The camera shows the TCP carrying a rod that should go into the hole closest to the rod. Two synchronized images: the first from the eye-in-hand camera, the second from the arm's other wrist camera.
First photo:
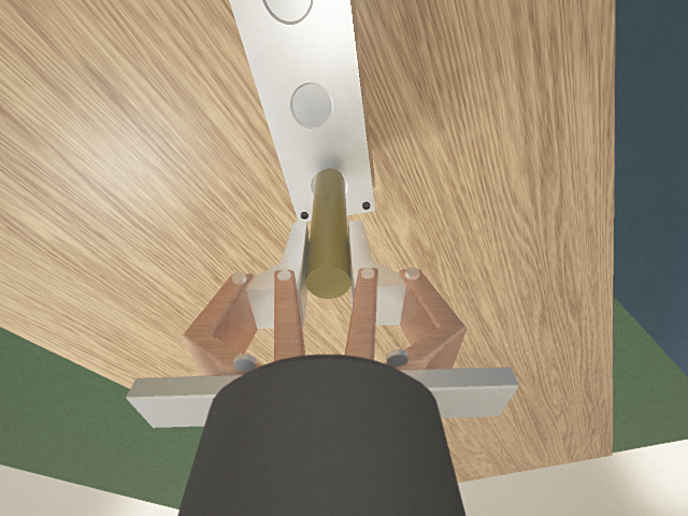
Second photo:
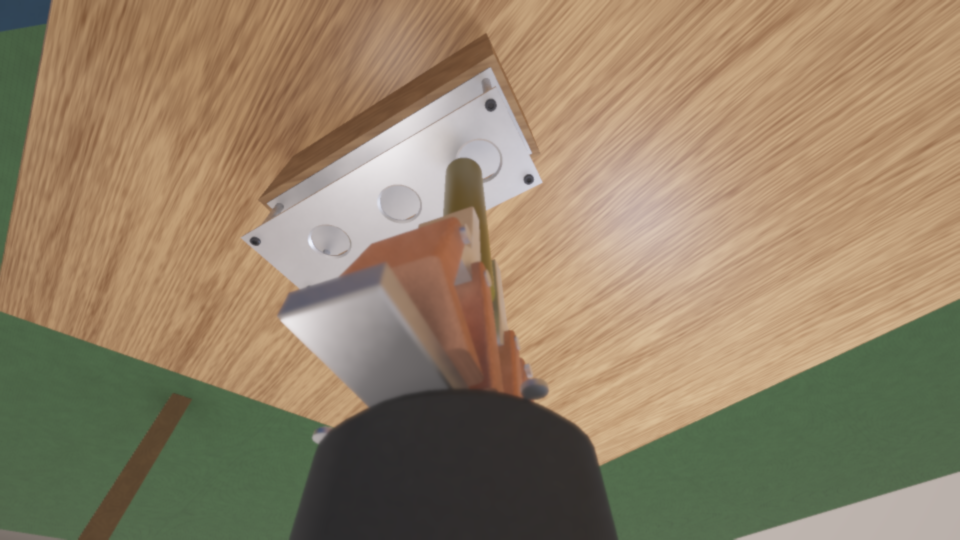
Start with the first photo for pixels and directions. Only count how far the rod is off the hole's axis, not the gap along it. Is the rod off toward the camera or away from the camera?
toward the camera
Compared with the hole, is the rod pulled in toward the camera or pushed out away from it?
Pulled in
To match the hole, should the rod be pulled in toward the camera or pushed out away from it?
Pushed out
